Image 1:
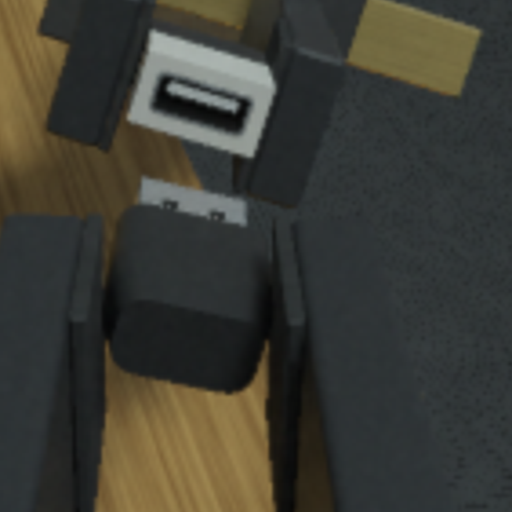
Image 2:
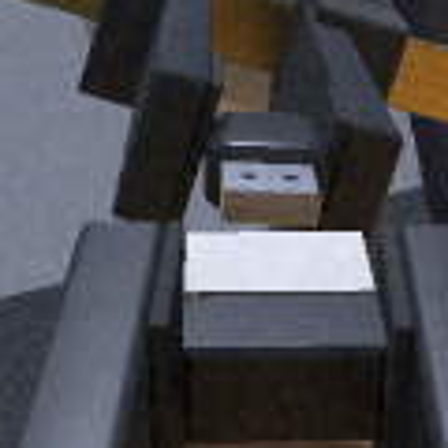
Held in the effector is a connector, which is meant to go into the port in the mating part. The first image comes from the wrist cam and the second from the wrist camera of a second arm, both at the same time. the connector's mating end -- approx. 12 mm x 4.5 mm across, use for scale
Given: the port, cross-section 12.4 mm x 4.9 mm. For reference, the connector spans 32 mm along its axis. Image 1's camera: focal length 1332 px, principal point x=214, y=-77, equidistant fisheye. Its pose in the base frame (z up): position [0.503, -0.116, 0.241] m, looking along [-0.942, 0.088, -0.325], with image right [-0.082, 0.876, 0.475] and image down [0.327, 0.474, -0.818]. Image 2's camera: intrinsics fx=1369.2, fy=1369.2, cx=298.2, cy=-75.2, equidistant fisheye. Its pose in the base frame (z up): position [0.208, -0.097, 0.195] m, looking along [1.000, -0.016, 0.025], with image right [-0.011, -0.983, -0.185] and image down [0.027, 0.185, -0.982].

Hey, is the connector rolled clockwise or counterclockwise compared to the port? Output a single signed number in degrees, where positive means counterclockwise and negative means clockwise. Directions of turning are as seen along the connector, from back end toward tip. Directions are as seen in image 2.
3
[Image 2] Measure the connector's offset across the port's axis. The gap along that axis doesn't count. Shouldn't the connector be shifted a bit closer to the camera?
Yes
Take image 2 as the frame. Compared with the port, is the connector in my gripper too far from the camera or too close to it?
It's too far from the camera.
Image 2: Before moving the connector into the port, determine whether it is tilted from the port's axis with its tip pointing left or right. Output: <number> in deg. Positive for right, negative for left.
1
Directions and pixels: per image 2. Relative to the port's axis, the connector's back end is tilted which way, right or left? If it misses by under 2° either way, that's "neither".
neither
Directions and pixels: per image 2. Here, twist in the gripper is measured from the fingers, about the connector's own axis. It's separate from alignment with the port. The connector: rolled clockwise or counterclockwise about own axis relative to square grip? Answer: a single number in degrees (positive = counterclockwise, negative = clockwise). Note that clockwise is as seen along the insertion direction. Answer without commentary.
-14
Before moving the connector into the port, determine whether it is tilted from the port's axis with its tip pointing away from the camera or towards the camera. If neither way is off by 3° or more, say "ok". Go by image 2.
Towards
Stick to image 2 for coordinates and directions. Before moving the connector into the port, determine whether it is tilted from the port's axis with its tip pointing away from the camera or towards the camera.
Towards
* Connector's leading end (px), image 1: x=188, y=206
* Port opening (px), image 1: x=201, y=104
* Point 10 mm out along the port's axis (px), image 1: x=203, y=124
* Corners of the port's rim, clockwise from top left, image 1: x=162, y=73, x=251, y=100, x=239, y=134, x=151, y=108
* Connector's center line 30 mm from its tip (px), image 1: x=187, y=338
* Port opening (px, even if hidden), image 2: x=274, y=276
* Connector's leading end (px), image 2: x=270, y=208
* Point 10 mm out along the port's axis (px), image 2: x=270, y=234
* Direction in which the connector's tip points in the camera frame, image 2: [0.06, 0.12, -0.99]
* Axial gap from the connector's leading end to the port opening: 28.2 mm
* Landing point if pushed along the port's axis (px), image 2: x=280, y=318
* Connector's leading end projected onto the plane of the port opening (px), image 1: x=185, y=137
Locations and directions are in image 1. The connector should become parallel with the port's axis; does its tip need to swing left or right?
Left
